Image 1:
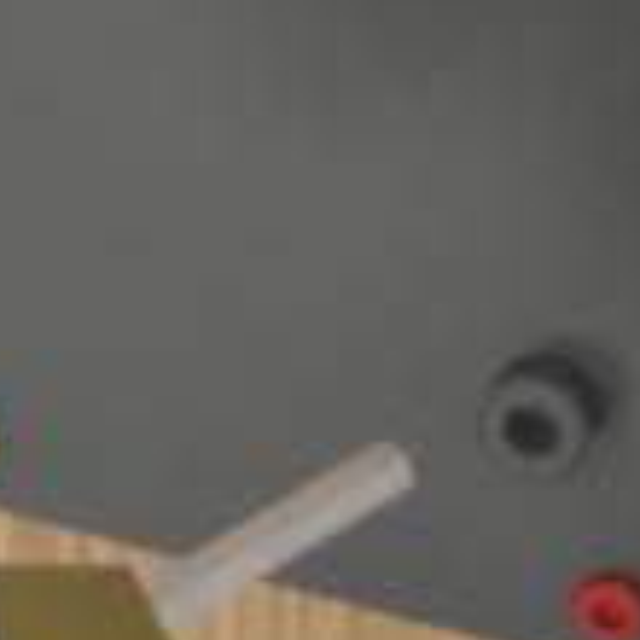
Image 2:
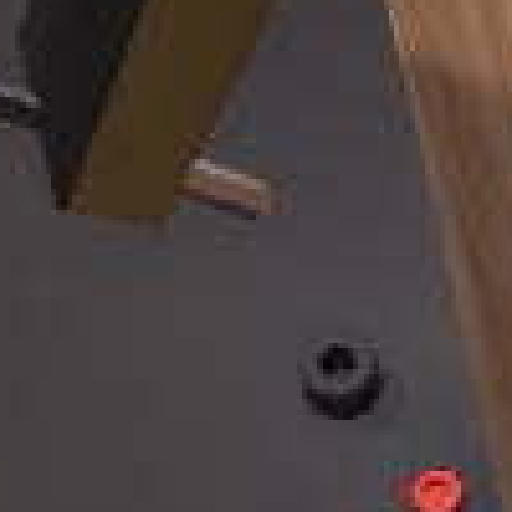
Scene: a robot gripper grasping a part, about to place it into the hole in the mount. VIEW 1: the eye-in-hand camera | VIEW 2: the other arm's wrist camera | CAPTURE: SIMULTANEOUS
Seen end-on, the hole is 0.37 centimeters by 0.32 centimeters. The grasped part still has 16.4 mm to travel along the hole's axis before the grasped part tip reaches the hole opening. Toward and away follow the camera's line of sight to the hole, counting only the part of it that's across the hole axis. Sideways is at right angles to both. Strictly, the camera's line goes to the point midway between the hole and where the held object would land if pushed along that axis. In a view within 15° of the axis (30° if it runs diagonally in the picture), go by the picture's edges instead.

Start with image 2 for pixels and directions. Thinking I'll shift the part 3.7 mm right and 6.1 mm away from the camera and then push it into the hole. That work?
No. That move goes the wrong way. Swing the part's rear end 31° right and 14° away from the camera, pivoting on its tip. Roll it 21° clockwise, as seen from its rear end. Shift the part 3.7 mm right and 6.1 mm toward the camera. Then slide it straight in.
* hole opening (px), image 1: (530,432)
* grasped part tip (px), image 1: (397,463)
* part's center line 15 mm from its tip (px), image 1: (175,596)
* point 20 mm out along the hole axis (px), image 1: (432,607)
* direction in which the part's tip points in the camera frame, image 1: [0.82, -0.47, 0.34]
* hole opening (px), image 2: (337,361)
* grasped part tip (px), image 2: (257,202)
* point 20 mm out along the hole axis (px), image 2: (309,228)
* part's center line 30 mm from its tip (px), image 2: (19,113)
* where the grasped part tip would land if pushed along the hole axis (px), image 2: (283,312)
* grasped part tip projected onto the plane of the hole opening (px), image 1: (481,331)
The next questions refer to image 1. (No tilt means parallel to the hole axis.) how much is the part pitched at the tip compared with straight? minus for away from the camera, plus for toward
+24°
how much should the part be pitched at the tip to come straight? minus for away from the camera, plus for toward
-24°
